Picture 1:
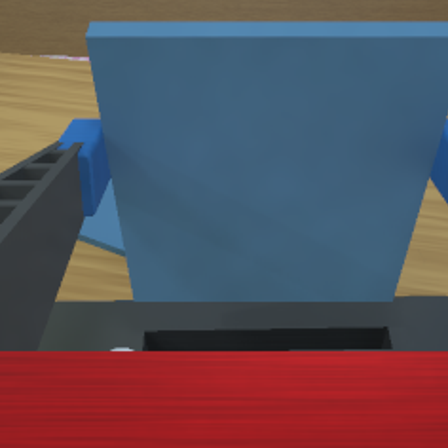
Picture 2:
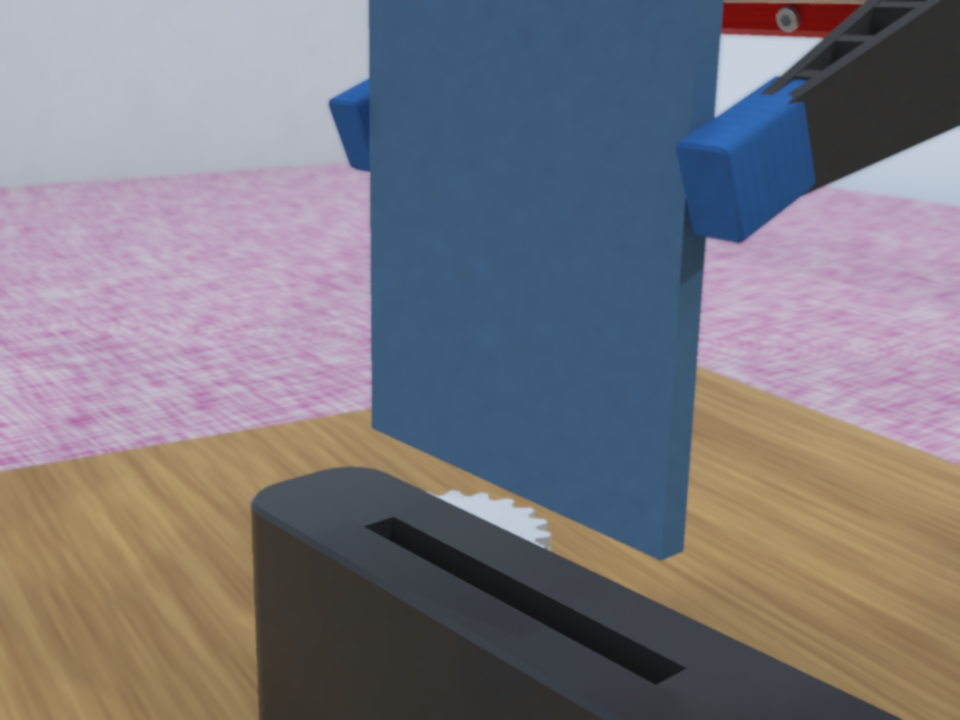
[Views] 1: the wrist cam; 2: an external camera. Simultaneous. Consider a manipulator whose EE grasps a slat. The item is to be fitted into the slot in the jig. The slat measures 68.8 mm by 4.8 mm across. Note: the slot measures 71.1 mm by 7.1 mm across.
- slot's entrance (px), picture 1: (267, 339)
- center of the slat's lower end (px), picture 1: (262, 294)
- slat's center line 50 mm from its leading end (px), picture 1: (270, 162)
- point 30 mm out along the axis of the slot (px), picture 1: (271, 278)
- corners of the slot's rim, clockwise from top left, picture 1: (144, 331), (387, 326), (392, 348), (142, 353)
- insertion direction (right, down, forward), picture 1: [0.00, 0.72, 0.70]
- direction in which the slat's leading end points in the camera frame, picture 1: [0.00, 0.72, 0.70]
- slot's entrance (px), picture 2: (506, 589)
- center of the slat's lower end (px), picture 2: (508, 483)
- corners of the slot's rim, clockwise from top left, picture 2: (363, 526), (393, 516), (687, 668), (655, 685)
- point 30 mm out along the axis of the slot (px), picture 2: (511, 420)
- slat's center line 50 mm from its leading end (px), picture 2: (517, 171)
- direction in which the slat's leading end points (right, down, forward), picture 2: [-0.02, 0.96, 0.28]
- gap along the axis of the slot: 20 mm
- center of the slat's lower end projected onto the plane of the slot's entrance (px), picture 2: (505, 596)
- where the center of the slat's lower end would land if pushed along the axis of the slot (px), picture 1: (260, 334)
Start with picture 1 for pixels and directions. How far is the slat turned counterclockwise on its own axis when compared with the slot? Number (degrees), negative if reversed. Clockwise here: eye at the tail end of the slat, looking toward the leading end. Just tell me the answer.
-1
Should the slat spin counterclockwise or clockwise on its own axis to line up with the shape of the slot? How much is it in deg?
counterclockwise, 1°
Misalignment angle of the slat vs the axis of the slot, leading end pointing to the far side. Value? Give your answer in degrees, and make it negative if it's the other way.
0
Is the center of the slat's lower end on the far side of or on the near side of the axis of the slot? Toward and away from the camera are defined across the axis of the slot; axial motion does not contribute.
far side
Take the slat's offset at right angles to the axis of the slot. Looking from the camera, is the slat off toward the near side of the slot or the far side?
Far side
